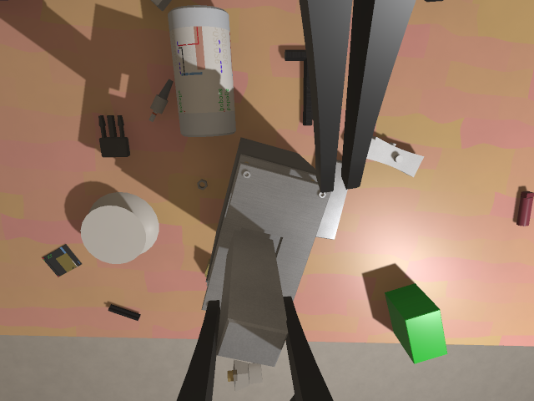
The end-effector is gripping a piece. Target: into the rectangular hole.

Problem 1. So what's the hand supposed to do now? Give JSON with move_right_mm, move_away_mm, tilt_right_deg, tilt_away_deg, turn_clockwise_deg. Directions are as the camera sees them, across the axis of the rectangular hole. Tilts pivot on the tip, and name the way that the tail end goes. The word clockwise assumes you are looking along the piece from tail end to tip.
{"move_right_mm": 5.4, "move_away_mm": 2.7, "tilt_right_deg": 1, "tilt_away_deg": -3, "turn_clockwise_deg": -2}
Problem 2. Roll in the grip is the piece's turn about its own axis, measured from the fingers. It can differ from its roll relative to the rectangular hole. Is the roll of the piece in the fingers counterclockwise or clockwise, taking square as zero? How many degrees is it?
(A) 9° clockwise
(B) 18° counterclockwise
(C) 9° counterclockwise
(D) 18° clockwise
D
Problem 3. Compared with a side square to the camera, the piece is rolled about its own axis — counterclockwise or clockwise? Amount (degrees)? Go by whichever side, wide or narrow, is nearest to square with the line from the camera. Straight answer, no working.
18° clockwise
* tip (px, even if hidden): [249, 246]
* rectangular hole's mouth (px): [258, 247]
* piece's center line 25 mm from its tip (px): [250, 267]
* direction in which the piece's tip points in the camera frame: [-0.06, -0.33, 0.94]
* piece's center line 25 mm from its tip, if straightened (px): [250, 265]
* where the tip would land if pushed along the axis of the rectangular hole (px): [249, 244]
